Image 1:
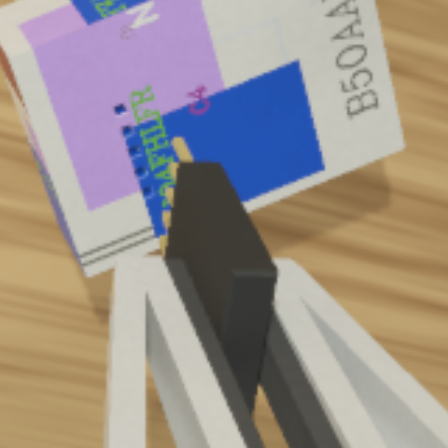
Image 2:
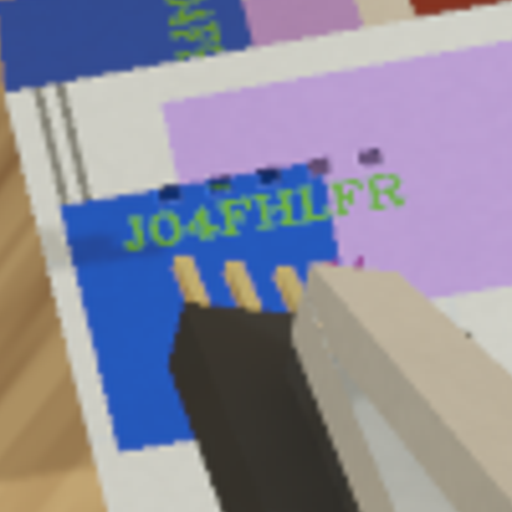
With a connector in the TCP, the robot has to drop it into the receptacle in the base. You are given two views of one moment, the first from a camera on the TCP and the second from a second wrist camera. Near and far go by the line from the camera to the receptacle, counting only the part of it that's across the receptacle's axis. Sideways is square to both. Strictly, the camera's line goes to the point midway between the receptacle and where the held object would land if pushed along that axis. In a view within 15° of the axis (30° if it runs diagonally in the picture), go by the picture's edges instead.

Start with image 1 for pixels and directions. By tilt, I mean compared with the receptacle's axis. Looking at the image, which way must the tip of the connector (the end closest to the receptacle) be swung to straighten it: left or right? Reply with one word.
left

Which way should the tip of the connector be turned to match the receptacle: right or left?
Left

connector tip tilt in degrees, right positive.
5

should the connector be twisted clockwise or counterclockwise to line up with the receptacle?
counterclockwise

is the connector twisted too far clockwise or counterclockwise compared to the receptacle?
clockwise

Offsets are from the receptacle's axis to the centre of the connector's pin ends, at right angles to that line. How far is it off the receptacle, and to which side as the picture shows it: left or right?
1 mm to the right

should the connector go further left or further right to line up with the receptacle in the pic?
further left

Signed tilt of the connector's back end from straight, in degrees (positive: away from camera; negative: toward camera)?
-8°
